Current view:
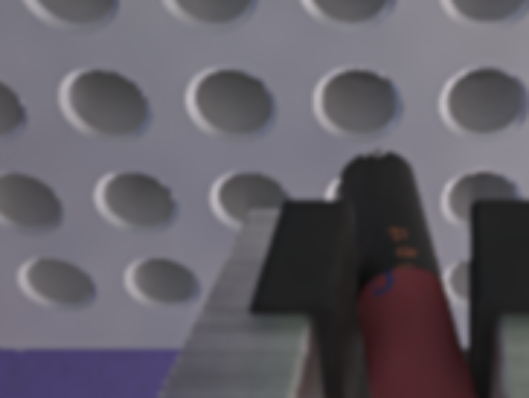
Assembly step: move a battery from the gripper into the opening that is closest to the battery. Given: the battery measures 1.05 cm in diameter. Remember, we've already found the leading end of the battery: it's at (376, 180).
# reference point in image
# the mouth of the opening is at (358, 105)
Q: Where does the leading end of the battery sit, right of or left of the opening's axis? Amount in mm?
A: 3.9 mm right
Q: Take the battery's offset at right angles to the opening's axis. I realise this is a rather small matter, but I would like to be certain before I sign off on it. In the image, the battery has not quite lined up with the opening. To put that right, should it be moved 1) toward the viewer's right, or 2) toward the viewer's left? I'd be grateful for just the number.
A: 2
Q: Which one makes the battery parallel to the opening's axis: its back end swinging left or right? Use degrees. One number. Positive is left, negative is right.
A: 11.0
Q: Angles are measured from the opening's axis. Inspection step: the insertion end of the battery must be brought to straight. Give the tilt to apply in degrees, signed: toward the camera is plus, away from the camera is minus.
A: 2.4°
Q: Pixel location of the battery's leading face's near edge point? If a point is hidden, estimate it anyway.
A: (380, 149)
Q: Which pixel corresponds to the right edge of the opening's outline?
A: (396, 111)
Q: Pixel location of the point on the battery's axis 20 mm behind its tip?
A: (398, 281)
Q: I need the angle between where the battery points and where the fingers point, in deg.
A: 13.3
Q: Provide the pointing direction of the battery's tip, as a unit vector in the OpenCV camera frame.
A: [-0.19, -0.62, 0.76]
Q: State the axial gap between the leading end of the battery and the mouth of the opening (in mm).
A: 18.4
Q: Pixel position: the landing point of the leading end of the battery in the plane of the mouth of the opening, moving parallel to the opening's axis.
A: (384, 106)
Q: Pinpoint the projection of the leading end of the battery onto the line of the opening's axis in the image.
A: (347, 179)
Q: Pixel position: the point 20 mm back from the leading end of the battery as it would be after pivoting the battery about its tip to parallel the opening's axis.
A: (365, 284)
